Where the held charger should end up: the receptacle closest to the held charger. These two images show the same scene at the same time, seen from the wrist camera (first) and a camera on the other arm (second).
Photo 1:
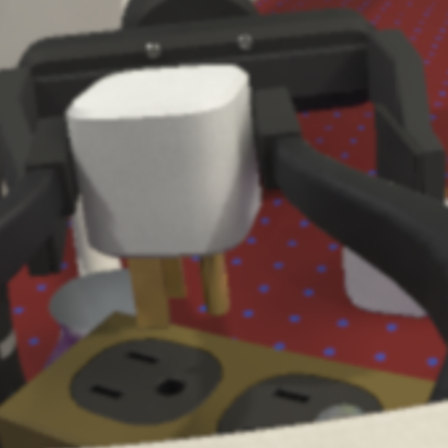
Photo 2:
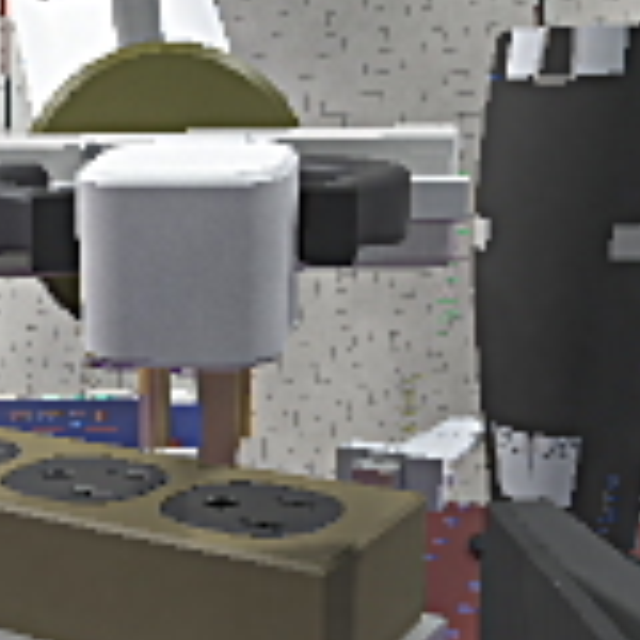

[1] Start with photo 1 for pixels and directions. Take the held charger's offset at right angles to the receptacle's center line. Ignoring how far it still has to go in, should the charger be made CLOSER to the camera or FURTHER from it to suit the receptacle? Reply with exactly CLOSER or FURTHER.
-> CLOSER
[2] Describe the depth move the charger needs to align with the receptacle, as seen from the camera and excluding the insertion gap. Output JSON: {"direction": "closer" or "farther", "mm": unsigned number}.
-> {"direction": "closer", "mm": 4.1}
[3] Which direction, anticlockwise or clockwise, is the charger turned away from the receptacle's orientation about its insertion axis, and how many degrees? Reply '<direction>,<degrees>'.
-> anticlockwise,20
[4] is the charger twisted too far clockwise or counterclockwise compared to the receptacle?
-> counterclockwise
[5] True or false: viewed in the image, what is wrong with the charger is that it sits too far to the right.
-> True
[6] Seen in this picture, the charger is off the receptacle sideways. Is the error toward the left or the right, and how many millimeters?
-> Toward the right, 10.5 mm
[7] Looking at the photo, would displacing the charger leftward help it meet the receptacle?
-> Yes
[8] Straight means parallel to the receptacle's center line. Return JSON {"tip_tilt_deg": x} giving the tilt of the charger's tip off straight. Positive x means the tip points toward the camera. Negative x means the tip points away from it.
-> {"tip_tilt_deg": 6}
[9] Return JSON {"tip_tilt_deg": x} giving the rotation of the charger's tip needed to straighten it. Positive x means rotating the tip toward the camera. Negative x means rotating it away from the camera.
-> {"tip_tilt_deg": -6}
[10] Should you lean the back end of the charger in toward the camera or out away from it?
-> toward
